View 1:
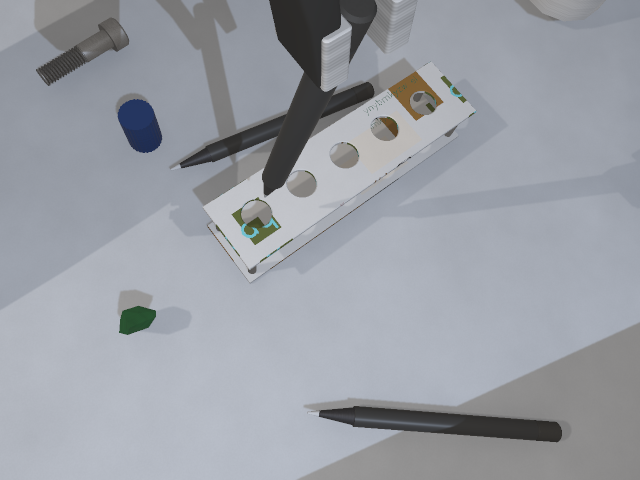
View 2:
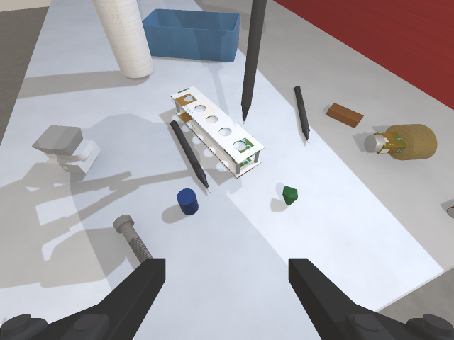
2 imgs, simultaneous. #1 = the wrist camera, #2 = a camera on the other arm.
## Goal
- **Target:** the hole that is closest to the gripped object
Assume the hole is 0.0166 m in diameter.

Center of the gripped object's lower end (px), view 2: [243, 124]
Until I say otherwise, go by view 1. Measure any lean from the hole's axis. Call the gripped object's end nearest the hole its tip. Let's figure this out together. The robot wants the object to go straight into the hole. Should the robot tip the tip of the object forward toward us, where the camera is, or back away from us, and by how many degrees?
Forward toward us, 3 degrees.
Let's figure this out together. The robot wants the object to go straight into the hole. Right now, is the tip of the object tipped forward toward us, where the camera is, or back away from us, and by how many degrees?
Back away from us, 3 degrees.
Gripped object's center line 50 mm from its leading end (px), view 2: [249, 81]
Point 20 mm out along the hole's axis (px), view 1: [256, 198]
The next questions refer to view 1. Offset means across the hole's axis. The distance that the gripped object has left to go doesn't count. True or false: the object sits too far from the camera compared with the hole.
False
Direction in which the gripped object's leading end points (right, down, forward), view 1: [-0.25, 0.26, 0.93]
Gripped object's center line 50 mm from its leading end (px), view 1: [284, 154]
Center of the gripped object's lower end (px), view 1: [264, 196]
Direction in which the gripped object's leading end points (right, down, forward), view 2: [-0.05, 0.69, 0.72]
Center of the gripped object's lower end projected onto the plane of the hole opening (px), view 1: [264, 218]
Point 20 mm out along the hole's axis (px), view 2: [240, 133]
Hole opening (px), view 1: [256, 213]
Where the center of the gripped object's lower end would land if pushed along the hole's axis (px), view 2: [241, 142]
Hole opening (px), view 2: [239, 145]
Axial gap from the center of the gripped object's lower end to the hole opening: 30 mm
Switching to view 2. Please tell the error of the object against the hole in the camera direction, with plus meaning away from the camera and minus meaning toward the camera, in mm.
+4 mm
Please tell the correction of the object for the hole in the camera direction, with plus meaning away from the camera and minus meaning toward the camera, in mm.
-4 mm
